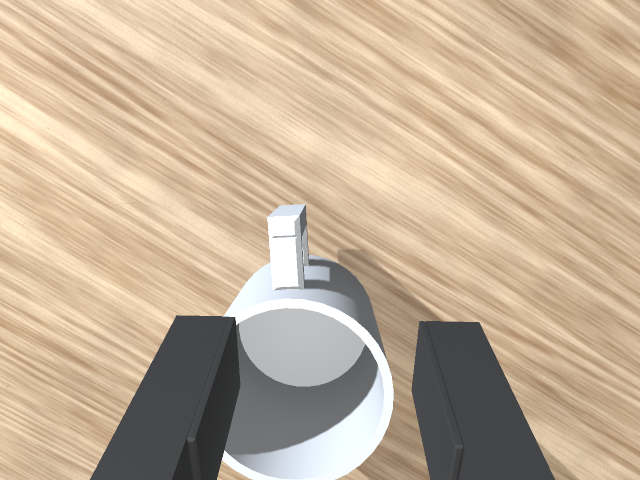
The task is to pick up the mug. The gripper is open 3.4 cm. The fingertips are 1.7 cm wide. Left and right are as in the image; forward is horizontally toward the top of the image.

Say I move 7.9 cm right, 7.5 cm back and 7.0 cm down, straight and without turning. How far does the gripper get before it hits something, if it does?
All the way

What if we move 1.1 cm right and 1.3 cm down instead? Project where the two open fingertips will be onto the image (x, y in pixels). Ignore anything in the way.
(298, 328) and (454, 332)
